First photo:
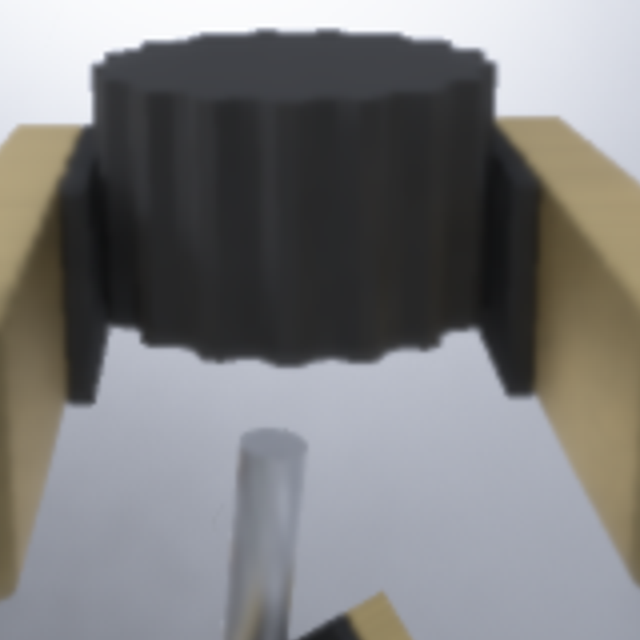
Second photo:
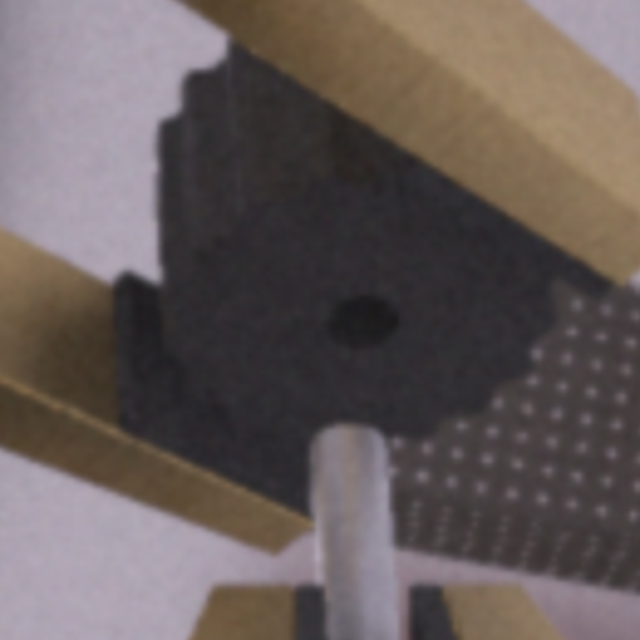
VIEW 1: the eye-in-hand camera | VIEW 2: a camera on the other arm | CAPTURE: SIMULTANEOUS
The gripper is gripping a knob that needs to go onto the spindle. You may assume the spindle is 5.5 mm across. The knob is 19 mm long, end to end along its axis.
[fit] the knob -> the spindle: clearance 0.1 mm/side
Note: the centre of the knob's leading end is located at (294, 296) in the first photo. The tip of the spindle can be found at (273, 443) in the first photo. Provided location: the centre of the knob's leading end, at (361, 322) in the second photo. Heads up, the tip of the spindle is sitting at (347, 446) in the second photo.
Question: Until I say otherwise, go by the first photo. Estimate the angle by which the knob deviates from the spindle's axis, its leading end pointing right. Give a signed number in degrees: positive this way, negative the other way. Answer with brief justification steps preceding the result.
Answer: Leading end at (294, 296)
10 mm back along its center line: (293, 172)
If it were straight, that would be at (306, 174)
The difference has a component of 12.8 px left
At about 13.02 px/mm, that's 12.8 / 13.02 = 1.0 mm
Its rear end leans asin(1.0 / 10) = 6° that way, so its leading end points right
So: 6
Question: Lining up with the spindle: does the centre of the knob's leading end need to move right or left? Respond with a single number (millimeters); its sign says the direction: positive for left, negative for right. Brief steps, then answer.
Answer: Leading end at (294, 296), spindle at (273, 443)
Gap along the axis ≈ 11.9 mm
Pushed straight on, it lands at (280, 434)
Its miss has a component of 6.3 px right
Scale that way ≈ 12.52 px/mm
Offset = 6.3 / 12.52 = 0.5 mm
So: 0.5
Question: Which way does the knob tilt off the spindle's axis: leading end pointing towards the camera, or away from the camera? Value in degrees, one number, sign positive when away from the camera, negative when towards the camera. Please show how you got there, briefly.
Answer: If it were straight, the knob would be seen about 70° from end-on
It's seen about 71° from end-on
Its rear end leans 71 - 70 = 1° away from the camera, so its leading end points towards the camera
So: -1
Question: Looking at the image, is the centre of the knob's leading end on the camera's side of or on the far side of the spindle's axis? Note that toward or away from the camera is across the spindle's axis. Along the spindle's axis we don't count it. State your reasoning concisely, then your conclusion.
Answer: The first photo: leading end at (294, 296), spindle at (273, 443)
The second photo: leading end at (361, 322), spindle at (347, 446)
Let g be the gap along the axis, d the offset away from the first photo's camera, and s the offset to the right in the first photo
s ≈ 0.5 mm
In the first photo it looks 11.5 mm out along the axis: 0.9 g + 0.43 d = 11.5
In the second photo it looks 1.6 mm across the axis (right is positive): 0.77 d + 0.64 s = 1.6
Solving: g = 12.0 mm, d = 1.7 mm
So: far side
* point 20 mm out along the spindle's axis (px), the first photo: (296, 203)
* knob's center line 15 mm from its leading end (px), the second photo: (343, 188)
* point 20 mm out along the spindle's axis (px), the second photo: (334, 237)
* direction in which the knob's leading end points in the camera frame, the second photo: [0.08, 0.81, -0.58]
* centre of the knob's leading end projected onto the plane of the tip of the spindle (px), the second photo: (370, 450)
